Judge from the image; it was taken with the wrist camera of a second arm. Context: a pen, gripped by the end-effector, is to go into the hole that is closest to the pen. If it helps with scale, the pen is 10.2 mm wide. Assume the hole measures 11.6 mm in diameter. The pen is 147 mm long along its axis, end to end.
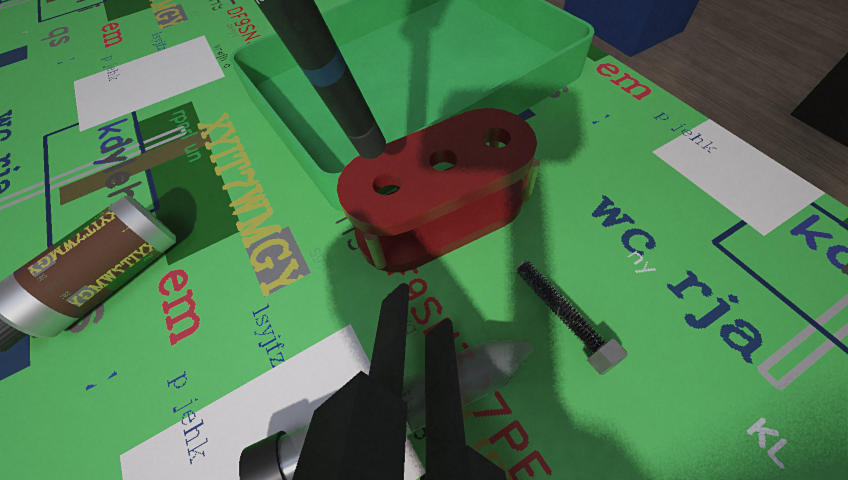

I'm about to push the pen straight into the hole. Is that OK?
No. Tilt the pen's top 10° to the right and 13° away from the viewer, pivoting on its bottom. Shift the pen 2.1 mm to the right and 2.7 mm away from the viewer. Then slide it straight in.
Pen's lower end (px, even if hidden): (372, 147)
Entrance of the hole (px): (387, 183)
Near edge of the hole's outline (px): (389, 194)
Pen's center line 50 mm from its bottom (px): (300, 26)
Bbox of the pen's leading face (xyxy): [360, 136, 384, 157]
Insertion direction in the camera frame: [0.07, 0.53, 0.85]
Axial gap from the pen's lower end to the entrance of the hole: 22.7 mm
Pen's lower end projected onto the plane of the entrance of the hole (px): (383, 189)
